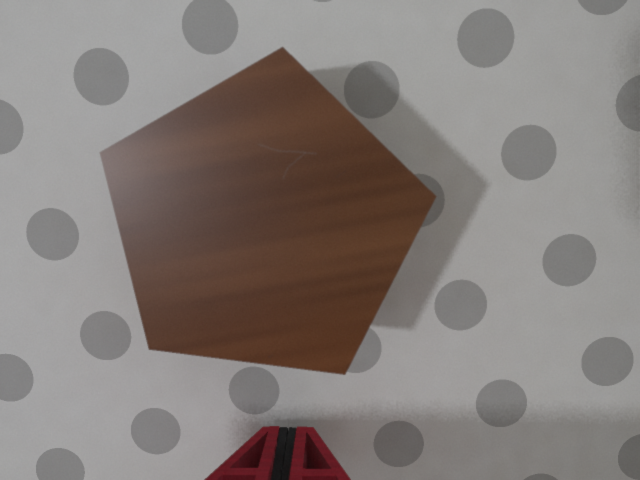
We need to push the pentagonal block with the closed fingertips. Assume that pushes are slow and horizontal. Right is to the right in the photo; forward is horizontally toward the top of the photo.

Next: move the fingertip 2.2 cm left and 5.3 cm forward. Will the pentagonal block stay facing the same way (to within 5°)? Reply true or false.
false

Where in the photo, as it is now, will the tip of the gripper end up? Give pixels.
[195, 253]

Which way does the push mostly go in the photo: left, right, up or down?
up

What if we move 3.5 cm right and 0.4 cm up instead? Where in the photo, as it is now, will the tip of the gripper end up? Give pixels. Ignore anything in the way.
[426, 461]

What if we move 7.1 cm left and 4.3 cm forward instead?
[3, 292]
